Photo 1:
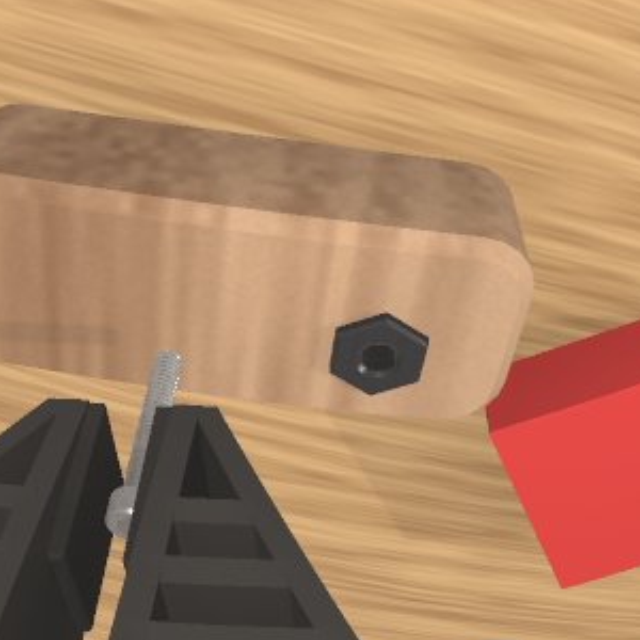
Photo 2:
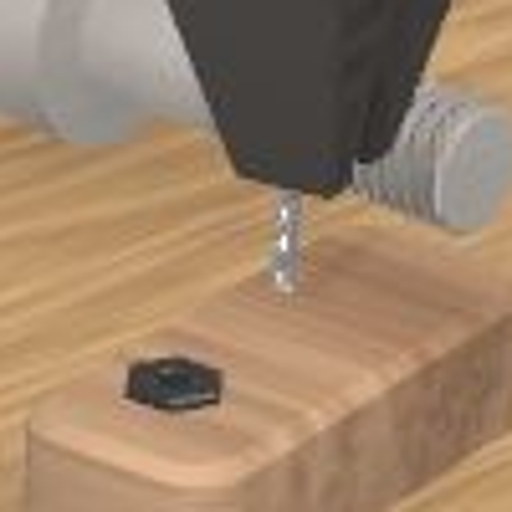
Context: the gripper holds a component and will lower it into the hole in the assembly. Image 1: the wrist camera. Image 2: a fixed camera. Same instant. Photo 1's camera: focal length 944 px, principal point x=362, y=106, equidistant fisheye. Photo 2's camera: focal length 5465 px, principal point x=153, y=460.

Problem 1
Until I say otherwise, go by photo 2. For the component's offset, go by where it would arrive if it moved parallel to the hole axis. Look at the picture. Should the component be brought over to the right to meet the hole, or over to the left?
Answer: left
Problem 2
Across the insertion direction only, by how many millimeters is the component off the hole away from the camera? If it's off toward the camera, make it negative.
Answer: +19.2 mm
